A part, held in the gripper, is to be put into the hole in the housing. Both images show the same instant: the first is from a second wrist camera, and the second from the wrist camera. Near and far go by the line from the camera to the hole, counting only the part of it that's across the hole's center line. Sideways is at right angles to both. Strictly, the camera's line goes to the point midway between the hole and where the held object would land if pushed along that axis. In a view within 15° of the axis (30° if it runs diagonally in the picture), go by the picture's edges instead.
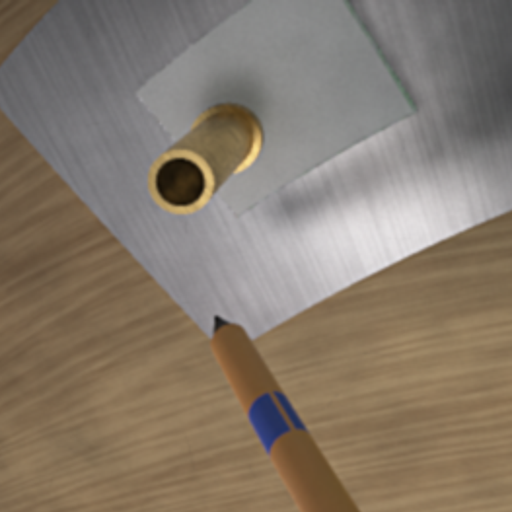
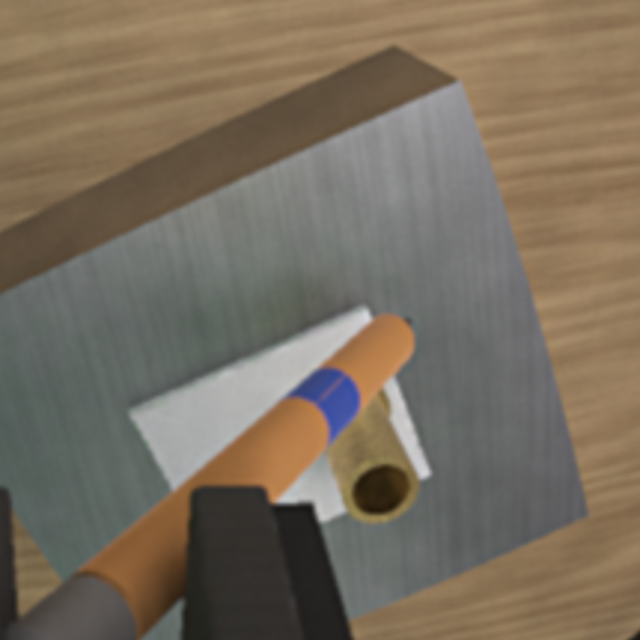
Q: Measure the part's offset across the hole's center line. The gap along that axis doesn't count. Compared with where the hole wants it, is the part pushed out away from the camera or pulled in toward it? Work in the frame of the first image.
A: Pushed out

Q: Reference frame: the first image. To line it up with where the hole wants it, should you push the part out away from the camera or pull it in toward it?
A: Pull in
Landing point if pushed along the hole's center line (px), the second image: (407, 320)
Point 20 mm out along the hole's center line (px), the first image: (145, 218)
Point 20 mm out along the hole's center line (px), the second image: (405, 547)
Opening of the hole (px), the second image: (381, 490)
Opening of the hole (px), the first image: (180, 182)

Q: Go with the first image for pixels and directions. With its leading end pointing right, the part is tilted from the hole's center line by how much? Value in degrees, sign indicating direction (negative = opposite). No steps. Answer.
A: -25.3

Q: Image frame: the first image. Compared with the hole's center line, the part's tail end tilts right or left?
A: Right
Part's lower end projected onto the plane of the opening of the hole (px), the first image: (216, 316)
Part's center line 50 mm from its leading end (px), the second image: (315, 412)
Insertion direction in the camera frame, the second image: [0.01, -0.47, 0.88]
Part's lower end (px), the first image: (215, 316)
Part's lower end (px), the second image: (407, 321)
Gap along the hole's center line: 0.4 mm
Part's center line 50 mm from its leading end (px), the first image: (279, 428)

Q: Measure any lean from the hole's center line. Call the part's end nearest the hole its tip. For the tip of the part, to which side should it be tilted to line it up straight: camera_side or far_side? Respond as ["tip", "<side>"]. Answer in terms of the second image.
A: ["tip", "camera_side"]

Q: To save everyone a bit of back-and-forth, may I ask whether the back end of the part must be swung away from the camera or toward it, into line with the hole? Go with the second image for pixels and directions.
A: Away
